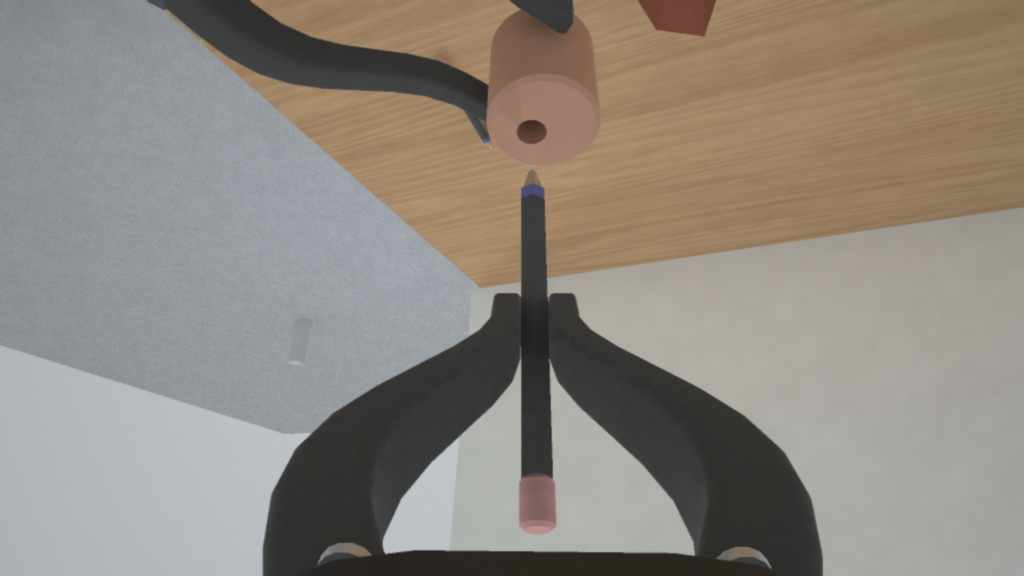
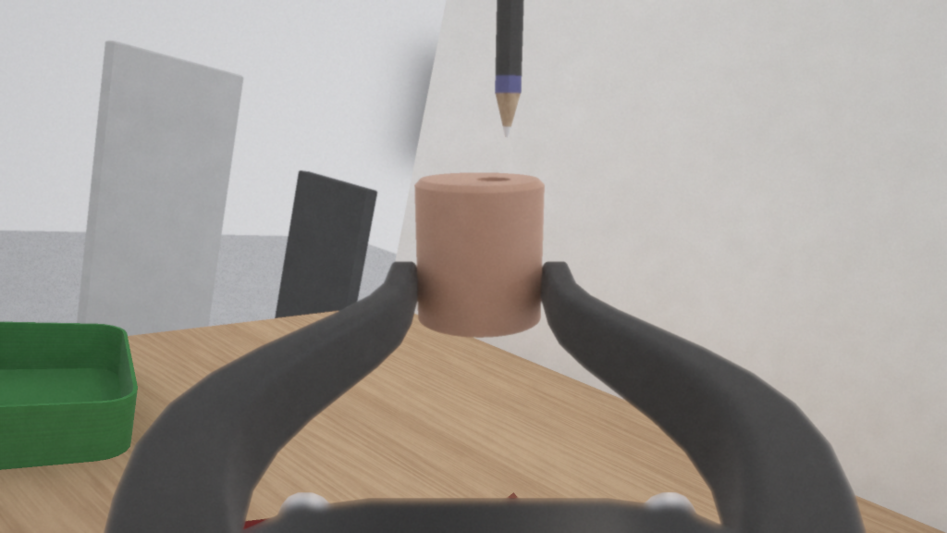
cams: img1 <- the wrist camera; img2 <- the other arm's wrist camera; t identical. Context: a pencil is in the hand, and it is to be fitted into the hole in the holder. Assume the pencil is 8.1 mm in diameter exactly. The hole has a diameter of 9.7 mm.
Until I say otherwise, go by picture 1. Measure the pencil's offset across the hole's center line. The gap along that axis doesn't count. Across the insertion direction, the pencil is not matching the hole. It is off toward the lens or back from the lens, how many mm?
Back from the lens, 4.3 mm.
